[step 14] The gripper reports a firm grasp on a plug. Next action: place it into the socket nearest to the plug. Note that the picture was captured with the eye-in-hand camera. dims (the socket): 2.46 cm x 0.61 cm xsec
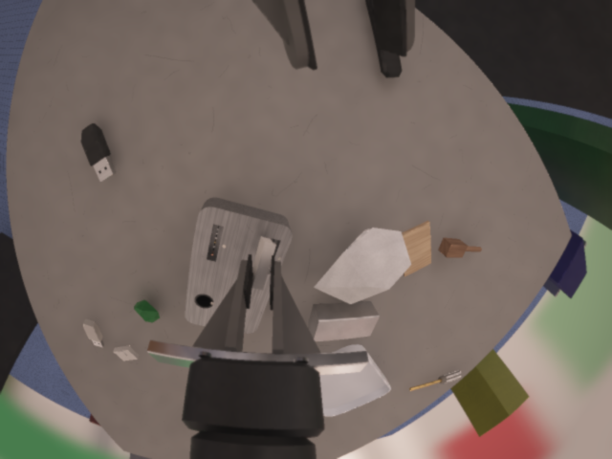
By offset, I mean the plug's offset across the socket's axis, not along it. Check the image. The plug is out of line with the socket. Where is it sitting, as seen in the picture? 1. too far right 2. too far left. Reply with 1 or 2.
2
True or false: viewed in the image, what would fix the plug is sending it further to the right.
True
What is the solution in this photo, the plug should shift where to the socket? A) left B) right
B
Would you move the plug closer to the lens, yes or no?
No
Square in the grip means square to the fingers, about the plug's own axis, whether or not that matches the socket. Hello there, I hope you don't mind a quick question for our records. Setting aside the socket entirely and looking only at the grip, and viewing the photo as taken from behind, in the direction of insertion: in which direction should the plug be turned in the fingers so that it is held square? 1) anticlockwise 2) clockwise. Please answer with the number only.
1
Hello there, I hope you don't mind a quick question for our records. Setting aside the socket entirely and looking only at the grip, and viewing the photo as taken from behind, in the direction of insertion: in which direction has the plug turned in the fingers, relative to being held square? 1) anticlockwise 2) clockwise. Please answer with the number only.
2
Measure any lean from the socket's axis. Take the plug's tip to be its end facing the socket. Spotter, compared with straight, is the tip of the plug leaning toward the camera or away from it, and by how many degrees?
Away from the camera, 16°
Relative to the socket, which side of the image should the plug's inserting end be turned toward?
Right
